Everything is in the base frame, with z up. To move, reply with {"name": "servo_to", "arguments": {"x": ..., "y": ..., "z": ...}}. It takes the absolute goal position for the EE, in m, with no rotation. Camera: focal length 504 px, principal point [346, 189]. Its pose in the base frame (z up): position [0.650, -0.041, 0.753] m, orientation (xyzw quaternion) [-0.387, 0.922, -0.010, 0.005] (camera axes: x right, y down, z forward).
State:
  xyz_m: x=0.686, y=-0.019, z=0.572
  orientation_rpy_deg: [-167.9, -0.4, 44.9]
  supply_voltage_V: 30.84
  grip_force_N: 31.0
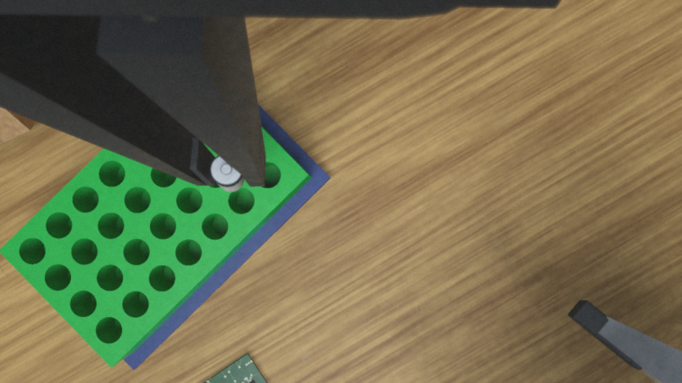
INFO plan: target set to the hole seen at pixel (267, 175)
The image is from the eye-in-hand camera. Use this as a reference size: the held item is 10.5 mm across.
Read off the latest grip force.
31.0 N
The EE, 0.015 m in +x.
{"name": "servo_to", "arguments": {"x": 0.701, "y": -0.019, "z": 0.572}}
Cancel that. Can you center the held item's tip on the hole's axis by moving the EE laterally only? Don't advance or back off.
{"name": "servo_to", "arguments": {"x": 0.681, "y": -0.029, "z": 0.572}}
